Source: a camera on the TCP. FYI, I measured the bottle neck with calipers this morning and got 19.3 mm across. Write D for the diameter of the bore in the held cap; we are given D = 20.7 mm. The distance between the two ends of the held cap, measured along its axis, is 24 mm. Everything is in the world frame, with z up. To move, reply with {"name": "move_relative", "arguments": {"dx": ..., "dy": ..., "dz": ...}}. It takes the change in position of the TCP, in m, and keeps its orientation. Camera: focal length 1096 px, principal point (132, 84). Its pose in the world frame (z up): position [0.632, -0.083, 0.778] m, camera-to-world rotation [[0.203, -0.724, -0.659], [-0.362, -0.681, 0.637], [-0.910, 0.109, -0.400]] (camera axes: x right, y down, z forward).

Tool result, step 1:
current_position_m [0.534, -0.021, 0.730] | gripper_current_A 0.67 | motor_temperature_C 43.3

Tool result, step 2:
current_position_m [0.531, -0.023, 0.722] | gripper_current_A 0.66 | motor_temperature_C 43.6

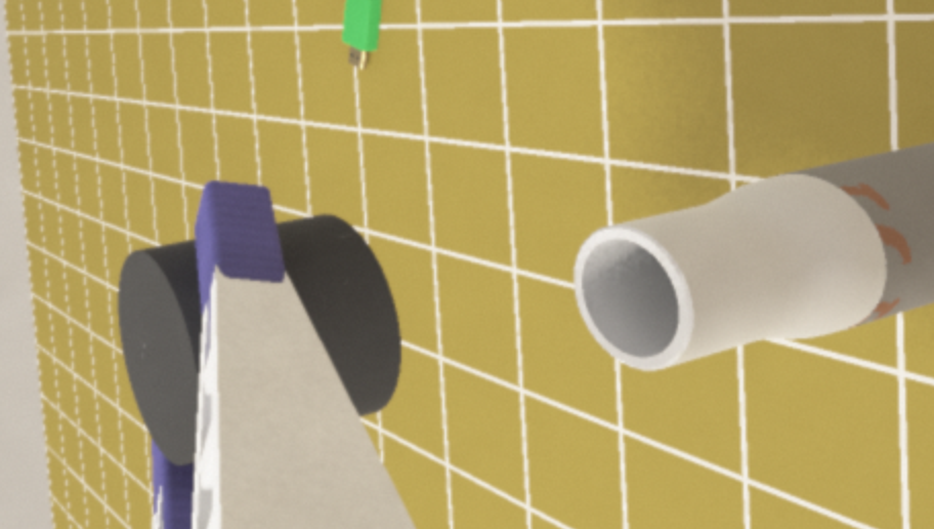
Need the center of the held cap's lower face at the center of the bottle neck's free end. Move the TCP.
{"name": "move_relative", "arguments": {"dx": -0.004, "dy": -0.005, "dz": -0.044}}
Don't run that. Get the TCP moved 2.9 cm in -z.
{"name": "move_relative", "arguments": {"dx": 0.000, "dy": 0.000, "dz": -0.029}}
